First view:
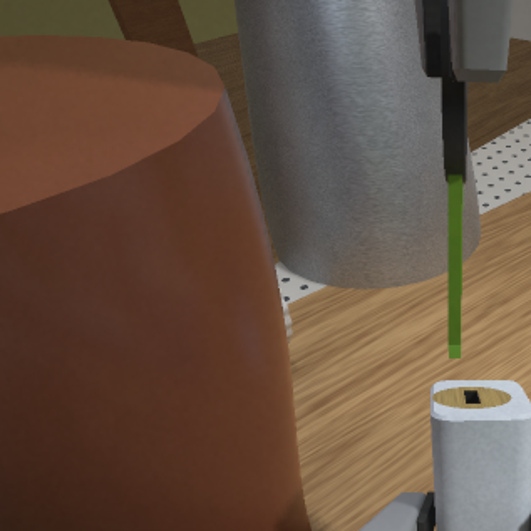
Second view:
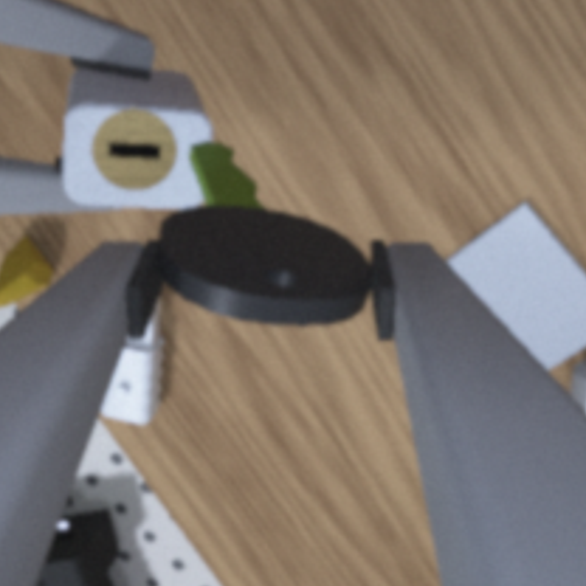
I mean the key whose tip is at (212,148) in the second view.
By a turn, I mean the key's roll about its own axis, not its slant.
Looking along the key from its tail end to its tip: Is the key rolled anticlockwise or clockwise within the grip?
Clockwise

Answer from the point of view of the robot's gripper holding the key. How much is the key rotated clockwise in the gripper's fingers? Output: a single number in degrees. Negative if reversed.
+12

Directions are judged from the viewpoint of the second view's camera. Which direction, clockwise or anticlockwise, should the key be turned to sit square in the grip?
Anticlockwise
